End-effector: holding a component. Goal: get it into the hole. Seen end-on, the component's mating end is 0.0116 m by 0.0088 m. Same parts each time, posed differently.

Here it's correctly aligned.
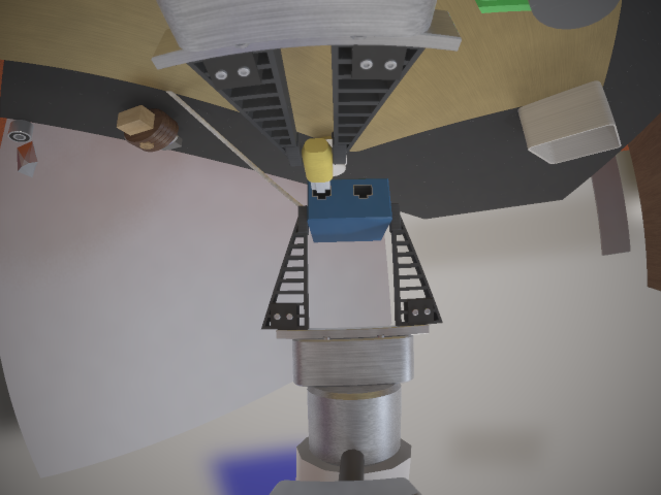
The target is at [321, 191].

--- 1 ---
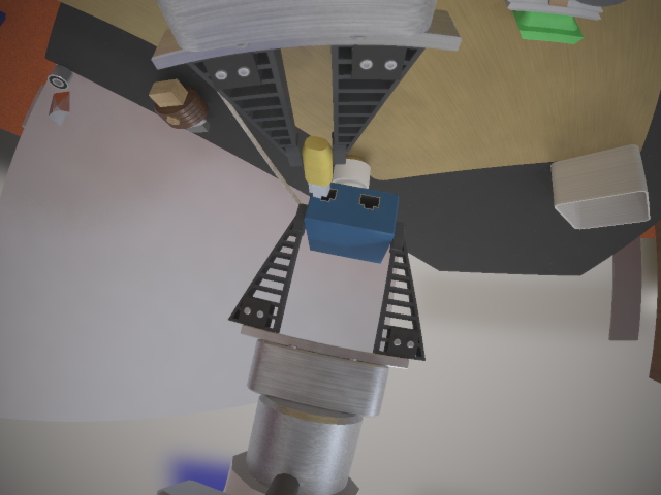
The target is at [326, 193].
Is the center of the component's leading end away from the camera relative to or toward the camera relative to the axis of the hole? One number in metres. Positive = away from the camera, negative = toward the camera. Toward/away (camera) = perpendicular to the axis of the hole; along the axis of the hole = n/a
0.002
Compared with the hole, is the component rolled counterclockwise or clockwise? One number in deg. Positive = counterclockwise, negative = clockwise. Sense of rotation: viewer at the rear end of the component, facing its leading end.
-7
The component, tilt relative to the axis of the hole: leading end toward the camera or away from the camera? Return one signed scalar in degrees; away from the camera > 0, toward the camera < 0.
0

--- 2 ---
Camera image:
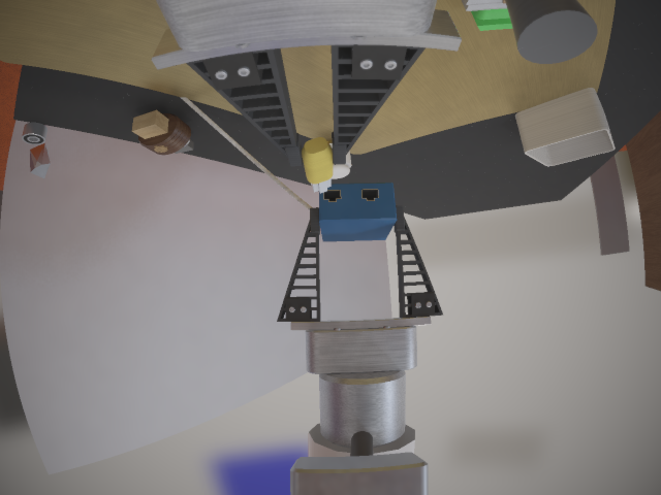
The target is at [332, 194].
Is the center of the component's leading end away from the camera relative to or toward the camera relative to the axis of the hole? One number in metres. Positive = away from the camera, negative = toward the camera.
-0.005
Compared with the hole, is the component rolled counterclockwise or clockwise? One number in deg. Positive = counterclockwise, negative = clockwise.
20
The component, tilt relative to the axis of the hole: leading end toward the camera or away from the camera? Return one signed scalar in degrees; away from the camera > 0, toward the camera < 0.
0

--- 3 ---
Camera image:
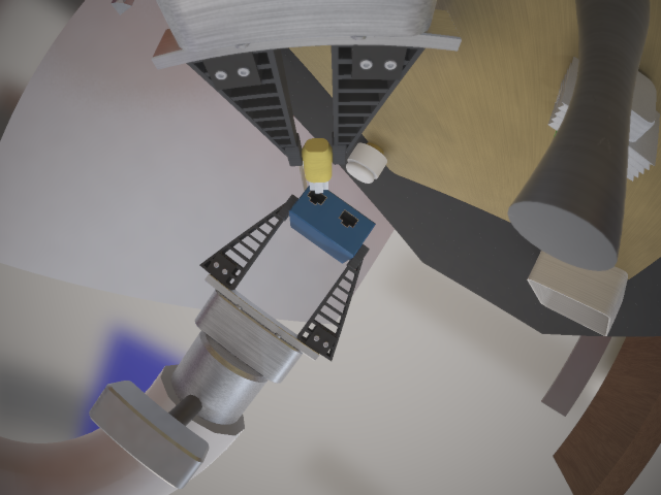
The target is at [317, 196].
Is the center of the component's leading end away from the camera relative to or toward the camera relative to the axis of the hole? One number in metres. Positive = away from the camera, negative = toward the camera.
0.000
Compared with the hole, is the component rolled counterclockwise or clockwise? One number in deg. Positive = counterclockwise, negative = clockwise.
36
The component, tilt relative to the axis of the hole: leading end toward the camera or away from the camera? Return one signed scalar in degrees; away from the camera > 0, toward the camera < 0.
-5

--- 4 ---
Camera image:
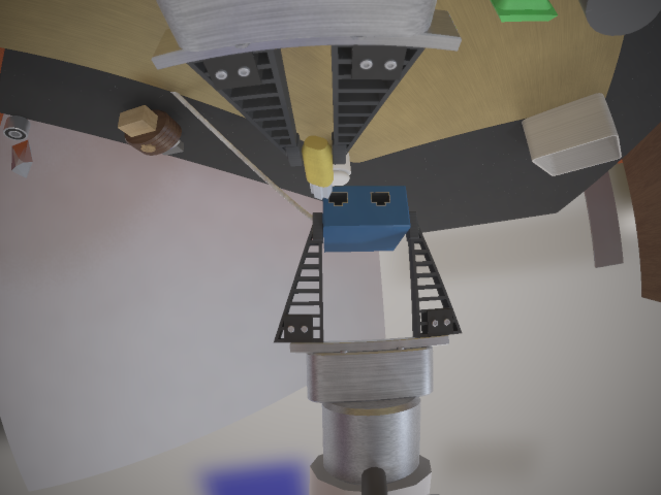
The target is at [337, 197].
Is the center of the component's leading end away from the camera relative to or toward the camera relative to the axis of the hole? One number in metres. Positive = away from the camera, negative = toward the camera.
0.002
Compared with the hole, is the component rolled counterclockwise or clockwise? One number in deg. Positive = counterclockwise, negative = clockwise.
-25
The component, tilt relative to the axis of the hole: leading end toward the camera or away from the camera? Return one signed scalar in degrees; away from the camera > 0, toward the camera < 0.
-6

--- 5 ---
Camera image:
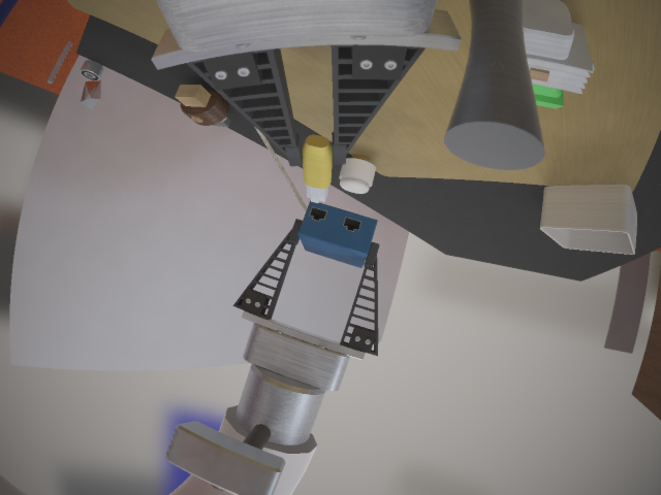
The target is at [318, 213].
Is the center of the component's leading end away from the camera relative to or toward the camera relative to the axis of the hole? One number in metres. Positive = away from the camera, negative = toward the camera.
-0.006
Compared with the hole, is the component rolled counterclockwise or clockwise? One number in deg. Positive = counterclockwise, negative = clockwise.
1
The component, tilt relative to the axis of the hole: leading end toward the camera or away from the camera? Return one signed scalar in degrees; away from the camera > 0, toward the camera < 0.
-13

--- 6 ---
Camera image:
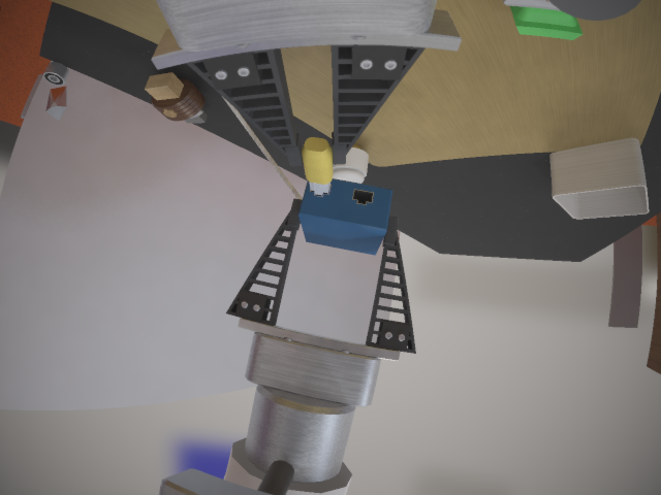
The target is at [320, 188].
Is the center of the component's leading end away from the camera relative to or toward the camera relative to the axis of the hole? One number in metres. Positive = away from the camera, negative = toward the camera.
0.000
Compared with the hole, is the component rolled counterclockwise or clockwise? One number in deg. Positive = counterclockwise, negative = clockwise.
0
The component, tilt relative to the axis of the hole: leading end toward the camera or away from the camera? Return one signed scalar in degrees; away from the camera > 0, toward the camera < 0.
0

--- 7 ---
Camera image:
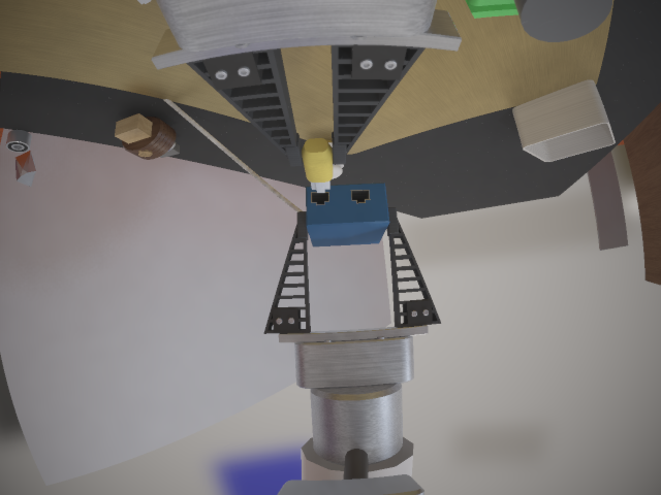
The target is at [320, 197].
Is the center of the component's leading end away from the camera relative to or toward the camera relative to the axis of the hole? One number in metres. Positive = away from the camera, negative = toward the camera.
0.002
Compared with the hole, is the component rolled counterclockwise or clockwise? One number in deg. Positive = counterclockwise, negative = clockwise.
-1
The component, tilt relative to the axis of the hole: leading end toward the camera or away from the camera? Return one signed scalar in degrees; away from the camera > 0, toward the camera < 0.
0
